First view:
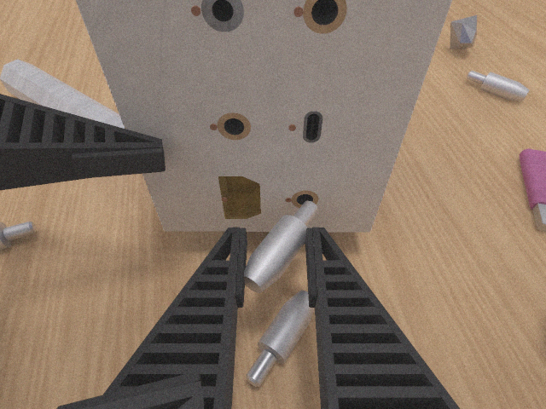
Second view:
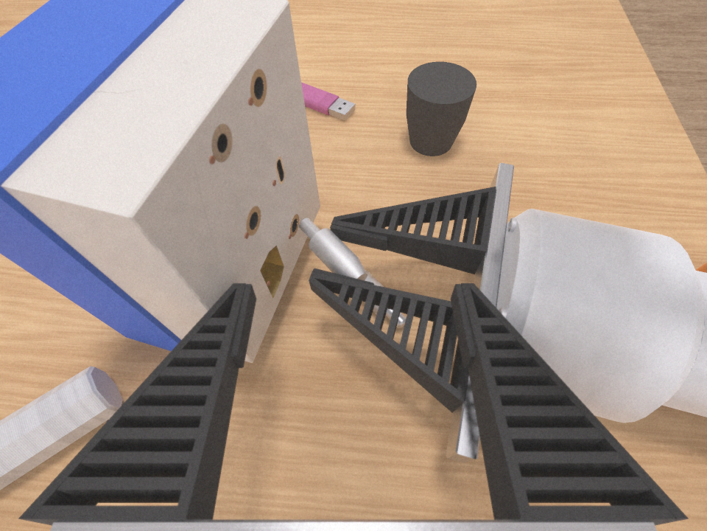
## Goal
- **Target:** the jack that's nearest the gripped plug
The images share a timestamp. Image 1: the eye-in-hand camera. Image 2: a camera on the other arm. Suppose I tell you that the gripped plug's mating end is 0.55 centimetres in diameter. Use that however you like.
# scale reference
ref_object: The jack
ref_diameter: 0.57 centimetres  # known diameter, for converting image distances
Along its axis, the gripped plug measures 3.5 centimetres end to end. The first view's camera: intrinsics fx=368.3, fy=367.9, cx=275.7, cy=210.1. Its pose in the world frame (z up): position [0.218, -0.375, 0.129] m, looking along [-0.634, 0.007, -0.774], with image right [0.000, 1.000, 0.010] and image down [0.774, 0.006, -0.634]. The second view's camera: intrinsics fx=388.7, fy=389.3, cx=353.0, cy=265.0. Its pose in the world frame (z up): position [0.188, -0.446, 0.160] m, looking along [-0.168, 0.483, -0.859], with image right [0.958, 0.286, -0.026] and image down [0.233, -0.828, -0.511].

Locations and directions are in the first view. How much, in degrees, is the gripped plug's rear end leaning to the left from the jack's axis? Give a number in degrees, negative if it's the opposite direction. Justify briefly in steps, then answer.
Tip at (312, 205)
30 mm back along its center line: (261, 271)
If it were straight, that would be at (318, 286)
The difference has a component of 56.4 px to the left
At about 3.45 px/mm, that's 56.4 / 3.45 = 16.3 mm
Its rear end leans asin(16.3 / 30) = 33° that way, so its tip points to the right
So: 33
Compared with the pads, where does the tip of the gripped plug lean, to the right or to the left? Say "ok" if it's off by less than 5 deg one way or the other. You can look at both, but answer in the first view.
Right
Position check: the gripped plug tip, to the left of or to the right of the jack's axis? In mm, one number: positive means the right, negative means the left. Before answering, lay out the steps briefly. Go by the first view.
Tip at (312, 205), jack at (304, 199)
Gap along the axis ≈ 2.9 mm
Pushed straight in, it lands at (311, 198)
Its miss has a component of 6.8 px to the right
Scale that way ≈ 2.94 px/mm
Offset = 6.8 / 2.94 = 2.3 mm
So: 2.3
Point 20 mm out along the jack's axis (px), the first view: (308, 248)
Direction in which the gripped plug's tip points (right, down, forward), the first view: [0.55, -0.65, 0.52]
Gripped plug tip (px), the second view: (303, 222)
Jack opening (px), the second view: (294, 225)
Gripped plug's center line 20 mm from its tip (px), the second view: (334, 253)
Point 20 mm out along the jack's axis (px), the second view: (341, 236)
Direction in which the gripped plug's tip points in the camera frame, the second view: [-0.65, -0.65, 0.39]
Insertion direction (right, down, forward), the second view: [-0.96, -0.23, 0.17]
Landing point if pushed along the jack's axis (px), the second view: (296, 220)
